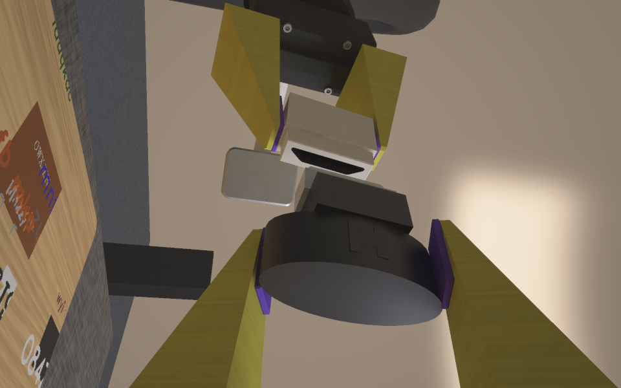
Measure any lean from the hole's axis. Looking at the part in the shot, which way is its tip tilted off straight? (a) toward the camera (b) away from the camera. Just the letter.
b

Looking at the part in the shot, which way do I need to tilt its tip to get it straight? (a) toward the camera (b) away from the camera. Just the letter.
a

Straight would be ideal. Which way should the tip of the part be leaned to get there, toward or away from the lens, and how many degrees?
Toward the lens, 2°

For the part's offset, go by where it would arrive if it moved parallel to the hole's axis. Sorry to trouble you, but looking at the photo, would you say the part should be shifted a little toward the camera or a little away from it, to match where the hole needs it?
away

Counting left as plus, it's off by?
-6.7 mm

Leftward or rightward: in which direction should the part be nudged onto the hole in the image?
Leftward
